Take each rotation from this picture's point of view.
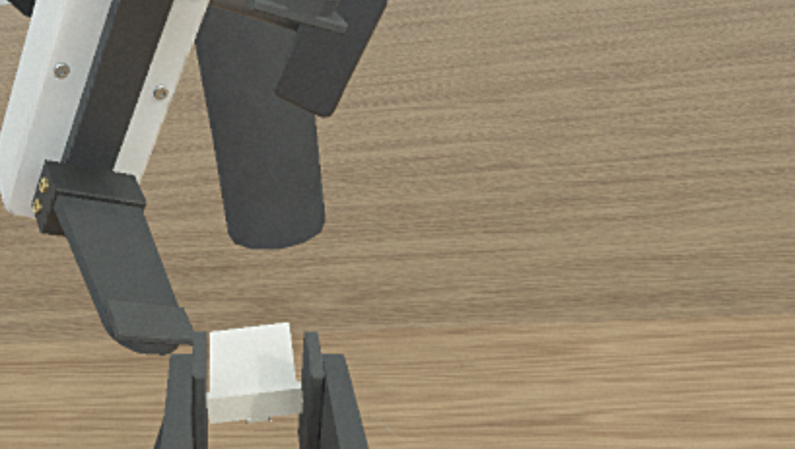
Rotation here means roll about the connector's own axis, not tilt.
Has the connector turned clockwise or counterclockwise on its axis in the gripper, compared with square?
Counterclockwise
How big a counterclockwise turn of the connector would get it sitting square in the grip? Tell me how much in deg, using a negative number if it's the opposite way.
-9
